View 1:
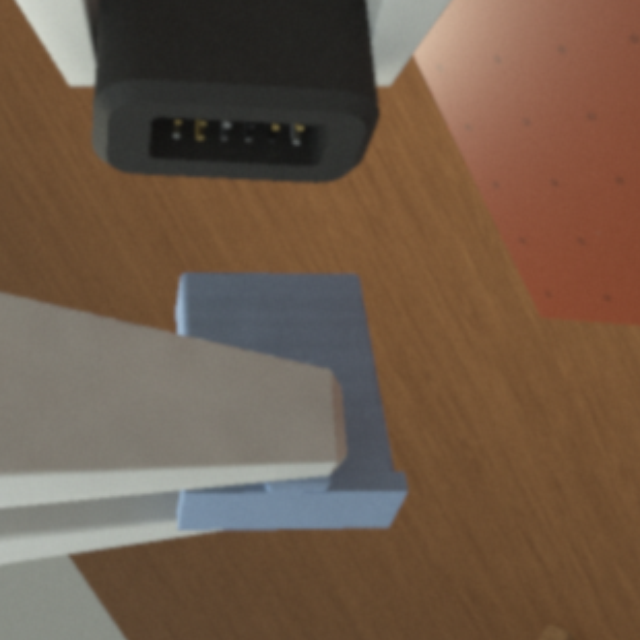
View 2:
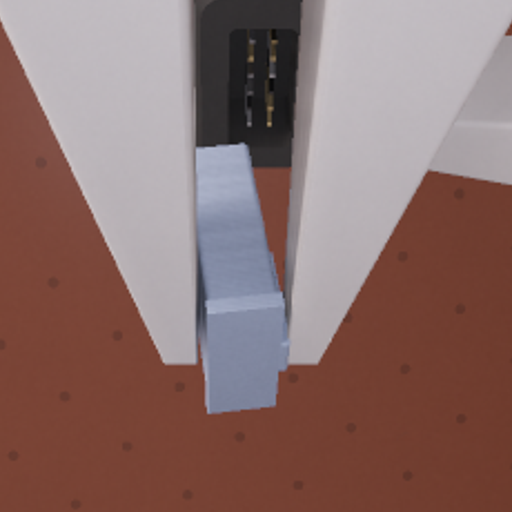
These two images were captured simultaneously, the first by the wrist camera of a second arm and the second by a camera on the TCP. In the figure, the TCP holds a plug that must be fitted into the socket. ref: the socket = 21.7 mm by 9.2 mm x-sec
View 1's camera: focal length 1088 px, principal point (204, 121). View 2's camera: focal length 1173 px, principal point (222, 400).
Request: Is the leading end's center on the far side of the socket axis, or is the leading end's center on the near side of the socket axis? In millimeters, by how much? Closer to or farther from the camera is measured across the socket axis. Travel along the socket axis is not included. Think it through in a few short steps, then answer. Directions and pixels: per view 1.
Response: View 1: leading end at (266, 292), socket at (238, 142)
View 2: leading end at (214, 199), socket at (261, 91)
Let g be the gap along the axis, d the offset away from view 1's camera, and s the offset to the right in view 1
s ≈ 2.9 mm
In view 1 it looks 17.8 mm out along the axis: 0.83 g + 0.56 d - 0.01 s = 17.8
In view 2 it looks -6.7 mm across the axis (right is positive): -1.0 d + 0.09 s = -6.7
Solving: g = 16.8 mm, d = 7.0 mm
So: far side, 7.0 mm

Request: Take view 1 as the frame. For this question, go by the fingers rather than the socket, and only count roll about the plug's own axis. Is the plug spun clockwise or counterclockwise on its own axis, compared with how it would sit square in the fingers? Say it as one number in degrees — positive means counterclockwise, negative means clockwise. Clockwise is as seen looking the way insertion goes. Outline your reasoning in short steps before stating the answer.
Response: Across its leading end, its midline runs from (178, 291) to (353, 292)
Square in the fingers, that would run from (178, 291) to (353, 292)
So it's rolled about 0°
So: 0

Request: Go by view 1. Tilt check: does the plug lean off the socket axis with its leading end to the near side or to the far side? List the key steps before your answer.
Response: If it were straight, the plug would be seen about 64° from end-on
It's seen about 57° from end-on
Its rear end leans 64 - 57 = 7° to the near side, so its leading end points to the far side
So: far side

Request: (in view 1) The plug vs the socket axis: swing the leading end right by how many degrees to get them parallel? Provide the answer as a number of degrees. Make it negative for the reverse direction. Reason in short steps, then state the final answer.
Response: Leading end at (266, 292)
20 mm back along its center line: (284, 450)
If it were straight, that would be at (273, 460)
The difference has a component of 10.6 px right
At about 9.35 px/mm, that's 10.6 / 9.35 = 1.1 mm
Its rear end leans asin(1.1 / 20) = 3° that way, so its leading end points left
So: 3
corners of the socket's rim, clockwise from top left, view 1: (151, 116), (332, 125), (318, 167), (147, 158)
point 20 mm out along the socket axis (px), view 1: (241, 291)
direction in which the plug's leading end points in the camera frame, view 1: [-0.05, -0.74, 0.68]
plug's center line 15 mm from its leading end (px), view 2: (230, 288)
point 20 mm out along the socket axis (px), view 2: (264, 197)
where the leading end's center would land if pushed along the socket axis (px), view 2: (214, 112)
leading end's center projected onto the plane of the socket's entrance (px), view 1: (262, 172)
